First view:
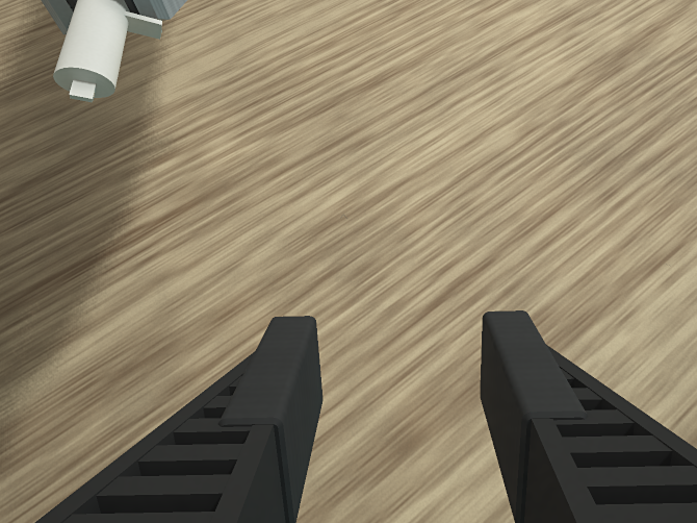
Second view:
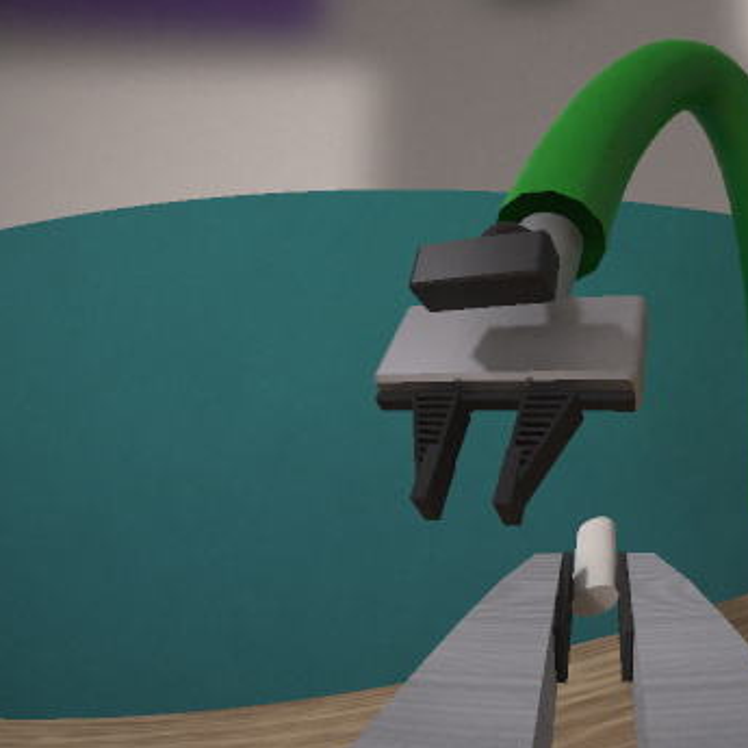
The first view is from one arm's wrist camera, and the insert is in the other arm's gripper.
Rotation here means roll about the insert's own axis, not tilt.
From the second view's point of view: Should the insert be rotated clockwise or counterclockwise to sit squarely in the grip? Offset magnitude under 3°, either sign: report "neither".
Clockwise

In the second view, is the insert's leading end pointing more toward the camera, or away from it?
Away

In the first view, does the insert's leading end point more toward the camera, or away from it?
Toward

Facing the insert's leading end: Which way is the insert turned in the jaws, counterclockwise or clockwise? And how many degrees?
27° clockwise

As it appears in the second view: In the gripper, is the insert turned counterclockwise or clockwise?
Counterclockwise

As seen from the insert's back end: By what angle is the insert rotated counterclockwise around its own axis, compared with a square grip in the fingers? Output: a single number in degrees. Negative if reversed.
27
